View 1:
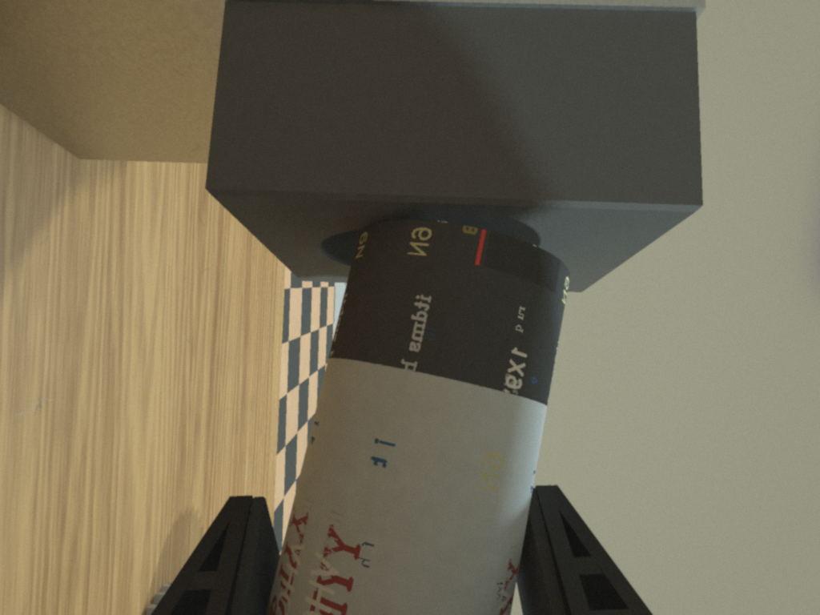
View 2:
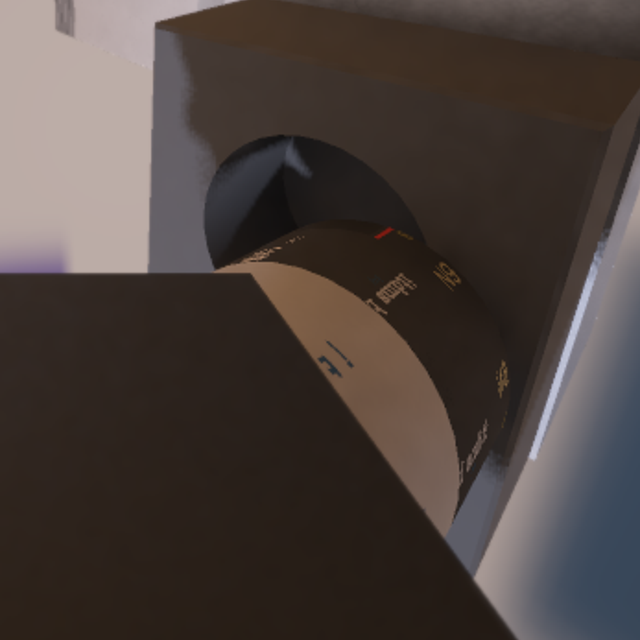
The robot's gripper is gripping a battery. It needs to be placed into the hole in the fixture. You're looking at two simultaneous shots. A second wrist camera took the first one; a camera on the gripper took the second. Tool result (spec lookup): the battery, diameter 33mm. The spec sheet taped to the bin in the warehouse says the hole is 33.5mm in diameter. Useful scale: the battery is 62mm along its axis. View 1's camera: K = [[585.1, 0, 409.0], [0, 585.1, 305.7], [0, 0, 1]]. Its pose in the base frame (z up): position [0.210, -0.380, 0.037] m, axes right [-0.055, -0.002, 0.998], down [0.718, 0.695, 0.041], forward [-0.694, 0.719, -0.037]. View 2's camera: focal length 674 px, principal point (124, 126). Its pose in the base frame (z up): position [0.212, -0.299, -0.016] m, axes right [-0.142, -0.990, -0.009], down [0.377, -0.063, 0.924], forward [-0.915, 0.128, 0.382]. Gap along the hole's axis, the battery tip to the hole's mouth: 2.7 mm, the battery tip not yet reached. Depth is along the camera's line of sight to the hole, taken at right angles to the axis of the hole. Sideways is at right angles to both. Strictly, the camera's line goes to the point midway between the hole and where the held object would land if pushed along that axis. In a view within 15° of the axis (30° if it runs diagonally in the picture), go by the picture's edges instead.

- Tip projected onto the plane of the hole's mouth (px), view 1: (463, 240)

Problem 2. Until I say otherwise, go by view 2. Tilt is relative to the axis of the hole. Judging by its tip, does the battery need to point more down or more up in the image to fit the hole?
up

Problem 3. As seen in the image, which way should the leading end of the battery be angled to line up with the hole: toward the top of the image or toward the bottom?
top
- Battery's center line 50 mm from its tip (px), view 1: (392, 593)
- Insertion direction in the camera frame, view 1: [0.05, -0.99, 0.16]
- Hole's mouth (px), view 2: (304, 254)
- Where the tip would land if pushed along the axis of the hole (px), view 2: (372, 337)

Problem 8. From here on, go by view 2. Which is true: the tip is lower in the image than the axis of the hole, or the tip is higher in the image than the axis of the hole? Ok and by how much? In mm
Lower, 12.9 mm

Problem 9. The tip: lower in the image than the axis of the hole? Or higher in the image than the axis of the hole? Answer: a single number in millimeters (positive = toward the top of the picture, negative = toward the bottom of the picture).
-12.9
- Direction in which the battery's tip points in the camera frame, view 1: [0.21, -0.96, 0.17]
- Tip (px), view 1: (462, 257)
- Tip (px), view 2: (362, 347)
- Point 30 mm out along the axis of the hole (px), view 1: (407, 430)
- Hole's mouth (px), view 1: (415, 255)

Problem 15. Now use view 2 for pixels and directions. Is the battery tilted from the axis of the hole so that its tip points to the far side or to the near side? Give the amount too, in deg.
Far side, 9°

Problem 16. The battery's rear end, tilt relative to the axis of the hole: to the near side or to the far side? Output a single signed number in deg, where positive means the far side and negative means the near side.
-9
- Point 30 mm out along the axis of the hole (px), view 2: (160, 371)

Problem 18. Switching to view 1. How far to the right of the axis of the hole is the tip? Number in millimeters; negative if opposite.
7.7

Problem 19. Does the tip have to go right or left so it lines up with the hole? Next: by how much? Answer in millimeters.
Left, 7.7 mm
